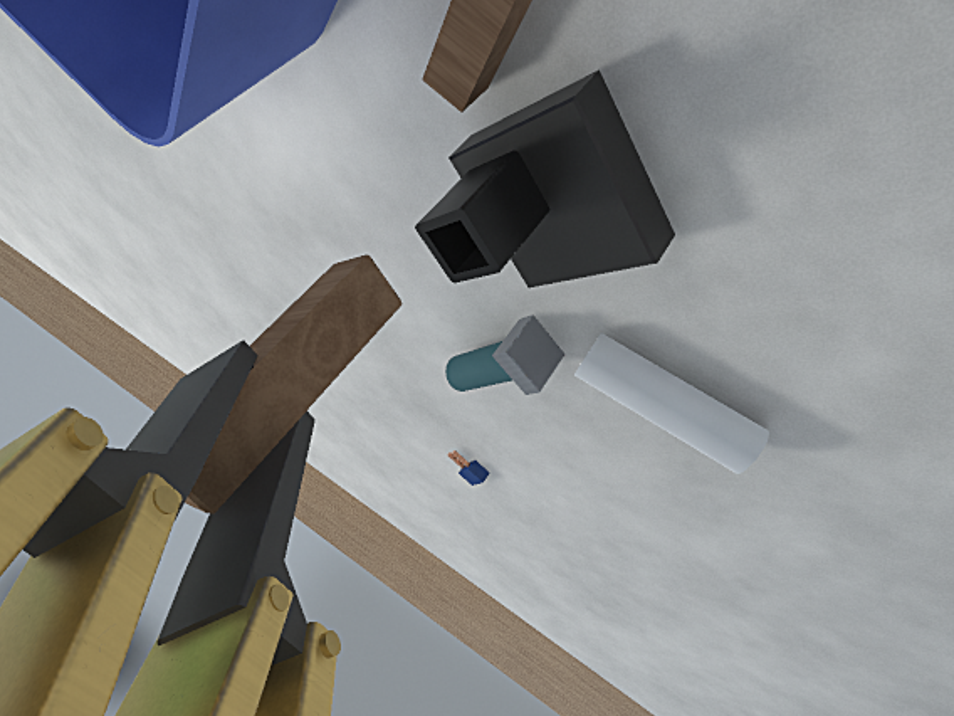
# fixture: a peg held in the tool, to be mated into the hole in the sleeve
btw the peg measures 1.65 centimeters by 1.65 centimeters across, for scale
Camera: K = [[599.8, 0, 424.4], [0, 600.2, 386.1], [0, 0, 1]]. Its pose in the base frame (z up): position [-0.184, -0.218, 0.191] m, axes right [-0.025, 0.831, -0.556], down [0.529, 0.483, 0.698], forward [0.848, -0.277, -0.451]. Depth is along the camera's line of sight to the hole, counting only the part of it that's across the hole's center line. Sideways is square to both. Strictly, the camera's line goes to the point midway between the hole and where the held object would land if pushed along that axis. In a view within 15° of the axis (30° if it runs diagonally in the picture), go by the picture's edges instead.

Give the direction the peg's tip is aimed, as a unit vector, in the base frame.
[0.00, 0.00, -1.00]
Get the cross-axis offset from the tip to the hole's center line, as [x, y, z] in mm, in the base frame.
[11.8, 7.3, 0.0]
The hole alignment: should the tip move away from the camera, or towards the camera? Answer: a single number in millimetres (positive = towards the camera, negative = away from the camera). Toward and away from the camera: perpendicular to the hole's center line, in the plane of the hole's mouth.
-7.1
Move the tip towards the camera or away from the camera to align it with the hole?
away
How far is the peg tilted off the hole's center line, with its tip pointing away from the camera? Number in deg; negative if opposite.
0
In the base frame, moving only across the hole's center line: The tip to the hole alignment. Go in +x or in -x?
+x
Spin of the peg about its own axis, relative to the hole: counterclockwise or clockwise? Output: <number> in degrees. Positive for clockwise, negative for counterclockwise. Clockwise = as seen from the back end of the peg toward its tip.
2
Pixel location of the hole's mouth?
(456, 248)
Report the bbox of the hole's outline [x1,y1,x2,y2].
[425, 219, 489, 274]
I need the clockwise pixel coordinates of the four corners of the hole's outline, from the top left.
(425, 232), (460, 219), (489, 265), (453, 274)
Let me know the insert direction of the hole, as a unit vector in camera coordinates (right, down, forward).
[0.56, -0.70, 0.45]
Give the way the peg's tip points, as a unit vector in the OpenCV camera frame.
[0.56, -0.70, 0.45]
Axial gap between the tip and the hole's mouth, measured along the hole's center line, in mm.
34.6 mm
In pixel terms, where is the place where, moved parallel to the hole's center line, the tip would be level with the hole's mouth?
(438, 209)
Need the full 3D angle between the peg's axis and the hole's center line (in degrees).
0 deg
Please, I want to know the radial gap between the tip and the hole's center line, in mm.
13.9 mm
